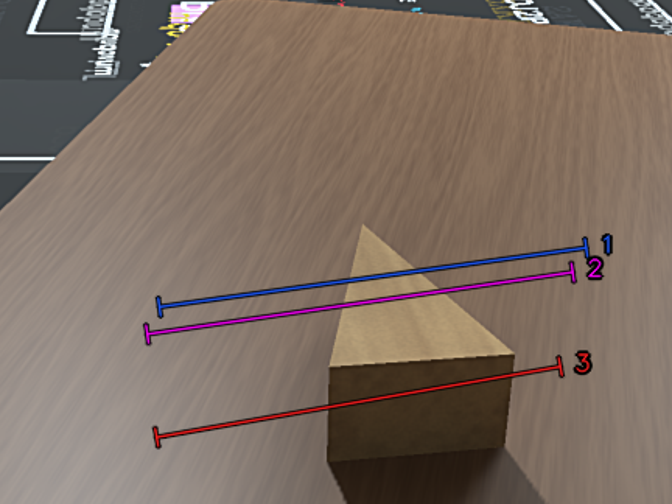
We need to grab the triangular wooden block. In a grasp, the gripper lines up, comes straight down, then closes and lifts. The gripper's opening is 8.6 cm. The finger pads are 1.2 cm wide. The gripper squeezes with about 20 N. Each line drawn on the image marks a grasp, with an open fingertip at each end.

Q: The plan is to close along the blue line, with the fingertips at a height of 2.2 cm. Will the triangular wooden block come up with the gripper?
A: No.
